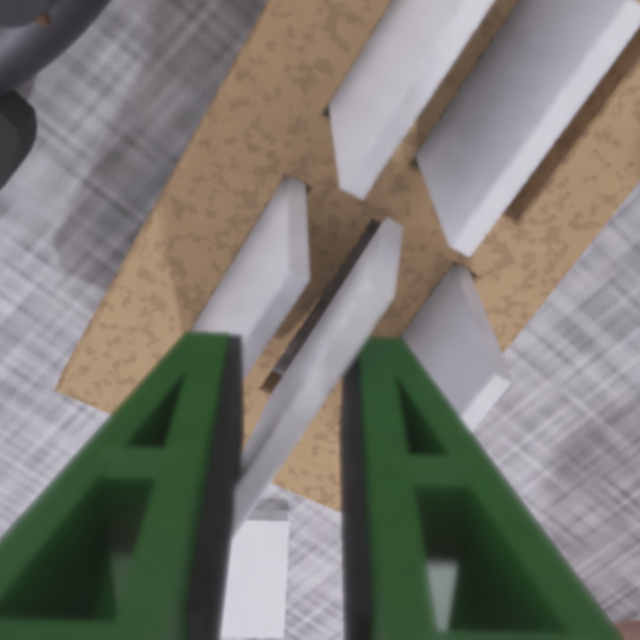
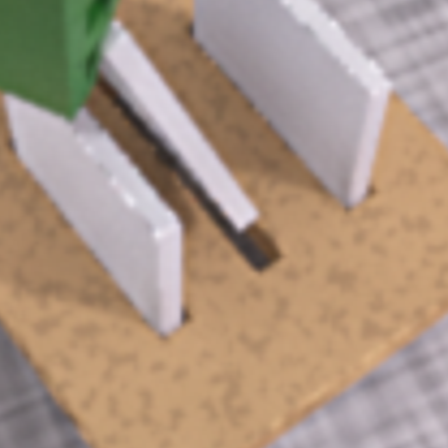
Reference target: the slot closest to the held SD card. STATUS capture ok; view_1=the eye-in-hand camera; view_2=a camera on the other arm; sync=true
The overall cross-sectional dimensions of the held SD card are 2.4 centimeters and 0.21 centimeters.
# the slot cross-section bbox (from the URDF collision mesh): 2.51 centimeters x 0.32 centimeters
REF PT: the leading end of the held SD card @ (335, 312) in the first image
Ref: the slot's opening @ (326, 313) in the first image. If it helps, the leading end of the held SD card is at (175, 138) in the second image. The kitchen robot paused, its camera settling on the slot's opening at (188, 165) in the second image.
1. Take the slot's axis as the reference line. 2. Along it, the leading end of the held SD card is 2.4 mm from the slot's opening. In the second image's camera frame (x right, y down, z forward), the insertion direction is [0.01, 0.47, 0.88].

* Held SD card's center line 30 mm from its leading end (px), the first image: (296, 413)
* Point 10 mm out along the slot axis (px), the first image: (330, 365)
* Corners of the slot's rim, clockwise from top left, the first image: (372, 220), (397, 233), (284, 398), (260, 387)
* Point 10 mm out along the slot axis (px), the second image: (188, 111)
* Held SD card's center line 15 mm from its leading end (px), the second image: (116, 60)
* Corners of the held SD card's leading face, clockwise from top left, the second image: (100, 69), (116, 55), (258, 215), (240, 230)
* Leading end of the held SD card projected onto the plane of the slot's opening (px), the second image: (175, 151)
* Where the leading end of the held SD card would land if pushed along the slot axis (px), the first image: (334, 300)
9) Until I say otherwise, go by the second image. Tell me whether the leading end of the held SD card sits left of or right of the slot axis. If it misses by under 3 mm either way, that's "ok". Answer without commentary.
ok
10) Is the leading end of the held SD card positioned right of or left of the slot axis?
Left
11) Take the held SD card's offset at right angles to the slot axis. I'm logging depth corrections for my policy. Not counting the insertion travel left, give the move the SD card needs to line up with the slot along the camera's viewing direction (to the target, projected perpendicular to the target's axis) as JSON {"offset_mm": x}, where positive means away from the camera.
{"offset_mm": -1.5}
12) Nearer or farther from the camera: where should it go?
nearer
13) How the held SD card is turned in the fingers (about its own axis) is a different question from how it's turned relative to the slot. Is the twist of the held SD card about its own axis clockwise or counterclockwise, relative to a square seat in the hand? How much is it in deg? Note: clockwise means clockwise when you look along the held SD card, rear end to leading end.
Clockwise, 30 degrees
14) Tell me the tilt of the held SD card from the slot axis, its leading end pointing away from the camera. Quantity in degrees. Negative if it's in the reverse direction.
1
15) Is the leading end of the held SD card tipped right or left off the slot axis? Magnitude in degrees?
Right, 19 degrees
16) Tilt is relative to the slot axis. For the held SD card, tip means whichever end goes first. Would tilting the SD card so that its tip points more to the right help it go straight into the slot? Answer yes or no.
no
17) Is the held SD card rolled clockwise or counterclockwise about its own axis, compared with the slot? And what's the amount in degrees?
Clockwise, 1 degree
